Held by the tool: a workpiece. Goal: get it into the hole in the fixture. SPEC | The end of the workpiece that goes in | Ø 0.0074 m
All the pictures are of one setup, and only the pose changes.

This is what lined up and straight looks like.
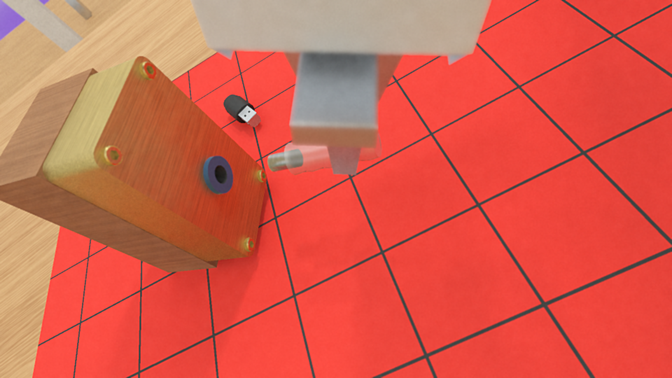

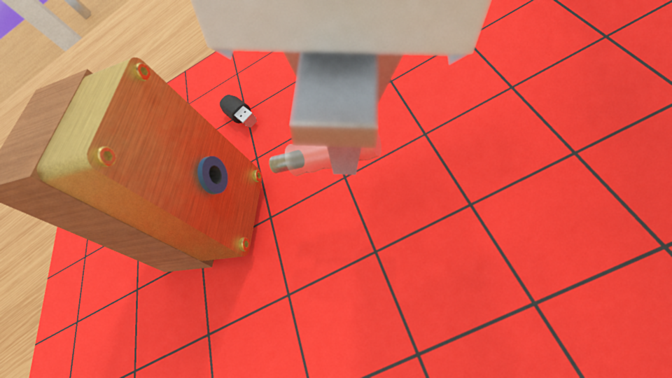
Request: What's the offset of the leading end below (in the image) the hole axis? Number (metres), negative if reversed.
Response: 0.001
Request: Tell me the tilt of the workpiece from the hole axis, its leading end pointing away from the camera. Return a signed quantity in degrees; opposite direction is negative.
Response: 2
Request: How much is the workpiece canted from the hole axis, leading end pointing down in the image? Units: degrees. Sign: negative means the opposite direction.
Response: 1
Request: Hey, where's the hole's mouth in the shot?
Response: [215, 174]
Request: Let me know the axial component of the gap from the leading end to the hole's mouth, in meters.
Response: 0.030

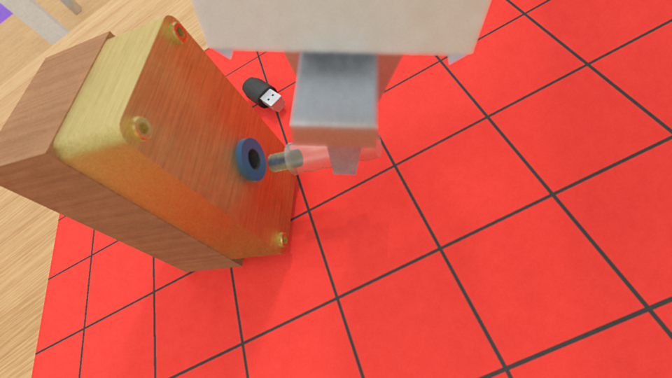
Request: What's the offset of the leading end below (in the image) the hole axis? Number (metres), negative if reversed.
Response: 0.003
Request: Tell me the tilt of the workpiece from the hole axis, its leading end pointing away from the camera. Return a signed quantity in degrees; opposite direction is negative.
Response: 1
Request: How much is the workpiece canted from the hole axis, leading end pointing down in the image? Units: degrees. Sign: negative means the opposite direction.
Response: 0
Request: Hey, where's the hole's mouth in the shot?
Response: [254, 159]
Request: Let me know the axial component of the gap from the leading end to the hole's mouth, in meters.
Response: 0.000

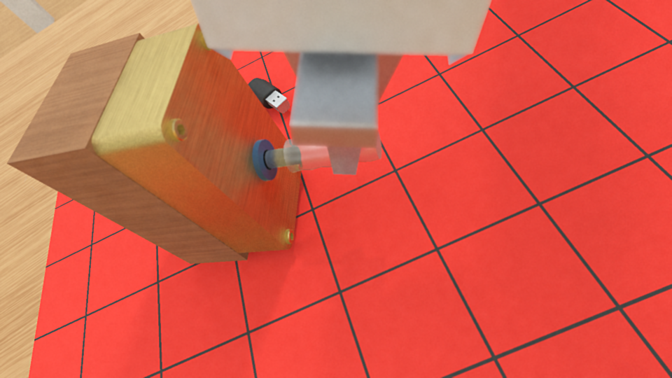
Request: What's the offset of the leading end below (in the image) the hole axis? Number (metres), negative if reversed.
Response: 0.000
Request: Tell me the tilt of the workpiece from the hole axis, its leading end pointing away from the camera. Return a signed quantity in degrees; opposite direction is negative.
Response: 0
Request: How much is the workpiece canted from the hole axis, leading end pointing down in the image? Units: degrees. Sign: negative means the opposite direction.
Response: 0
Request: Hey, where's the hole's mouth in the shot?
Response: [268, 159]
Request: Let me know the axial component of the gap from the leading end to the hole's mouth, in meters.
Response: 0.000

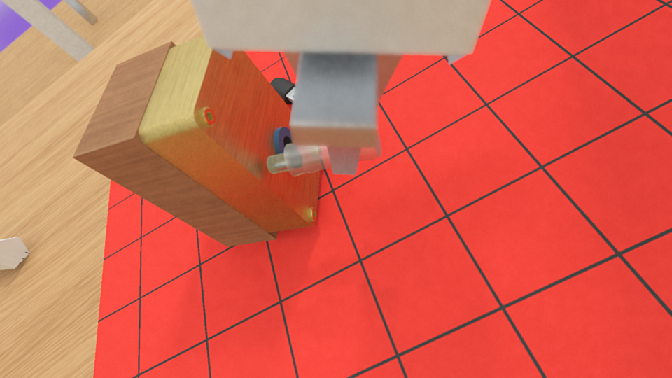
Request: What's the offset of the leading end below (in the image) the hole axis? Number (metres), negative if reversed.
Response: 0.007
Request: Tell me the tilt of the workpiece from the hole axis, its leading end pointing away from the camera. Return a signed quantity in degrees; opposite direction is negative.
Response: -2
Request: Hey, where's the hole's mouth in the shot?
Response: [288, 144]
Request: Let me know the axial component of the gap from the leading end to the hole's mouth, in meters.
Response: 0.001

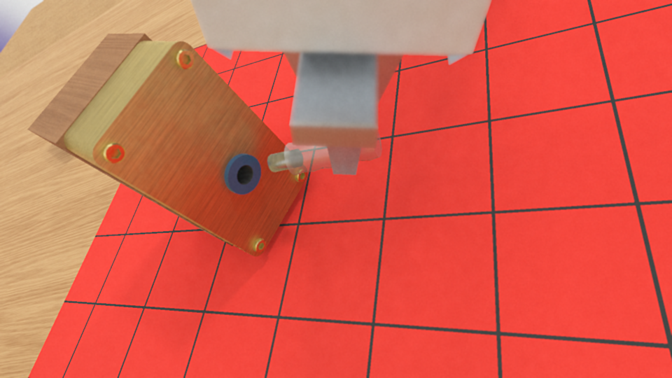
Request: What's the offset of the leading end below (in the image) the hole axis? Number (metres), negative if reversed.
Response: -0.008
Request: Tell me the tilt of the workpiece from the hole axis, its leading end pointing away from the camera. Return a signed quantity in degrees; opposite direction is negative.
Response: -12
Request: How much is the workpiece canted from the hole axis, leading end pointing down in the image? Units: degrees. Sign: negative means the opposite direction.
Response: 25
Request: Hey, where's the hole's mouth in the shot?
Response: [245, 174]
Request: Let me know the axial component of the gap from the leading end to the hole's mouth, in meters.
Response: 0.007

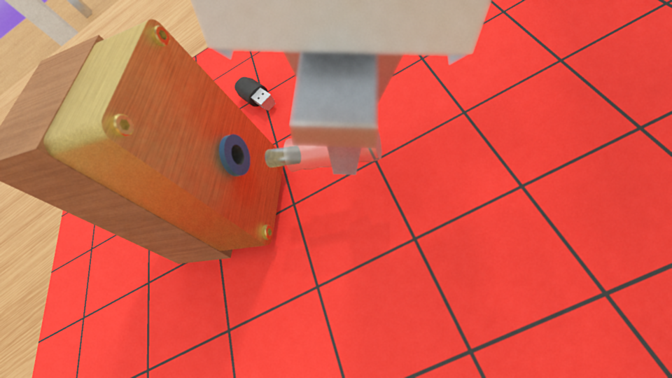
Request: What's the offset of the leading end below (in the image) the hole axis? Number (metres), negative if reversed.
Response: 0.004
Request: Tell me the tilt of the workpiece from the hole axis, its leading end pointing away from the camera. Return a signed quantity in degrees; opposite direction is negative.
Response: -4
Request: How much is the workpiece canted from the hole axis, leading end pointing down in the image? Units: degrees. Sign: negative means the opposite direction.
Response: -4
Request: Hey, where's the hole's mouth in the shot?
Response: [237, 154]
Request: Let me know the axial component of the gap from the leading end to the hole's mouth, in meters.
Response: 0.011

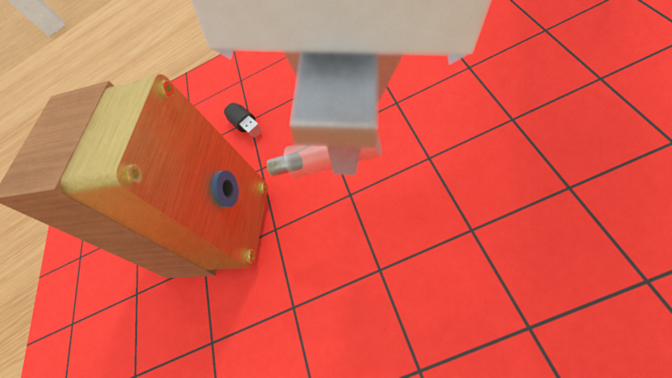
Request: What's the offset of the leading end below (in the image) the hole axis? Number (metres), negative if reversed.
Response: -0.006
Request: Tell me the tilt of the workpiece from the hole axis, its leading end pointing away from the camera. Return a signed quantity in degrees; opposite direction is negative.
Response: 0
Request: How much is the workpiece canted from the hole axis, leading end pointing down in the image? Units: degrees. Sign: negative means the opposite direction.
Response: 6
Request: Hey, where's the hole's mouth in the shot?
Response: [228, 188]
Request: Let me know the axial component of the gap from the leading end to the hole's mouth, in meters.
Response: 0.028
